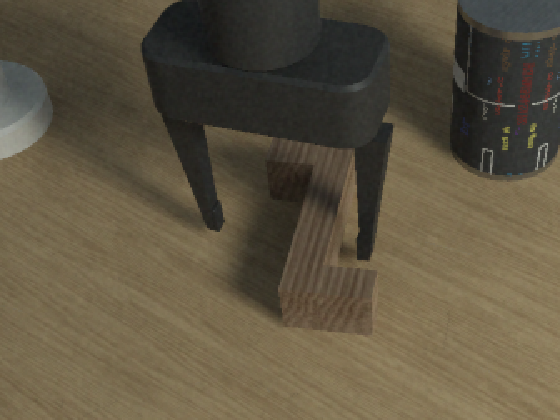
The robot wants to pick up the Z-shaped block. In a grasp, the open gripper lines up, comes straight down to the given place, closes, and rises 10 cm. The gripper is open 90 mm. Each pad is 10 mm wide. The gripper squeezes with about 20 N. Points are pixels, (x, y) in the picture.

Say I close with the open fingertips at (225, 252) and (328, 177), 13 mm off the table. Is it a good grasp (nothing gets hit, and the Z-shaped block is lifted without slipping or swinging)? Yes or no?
No
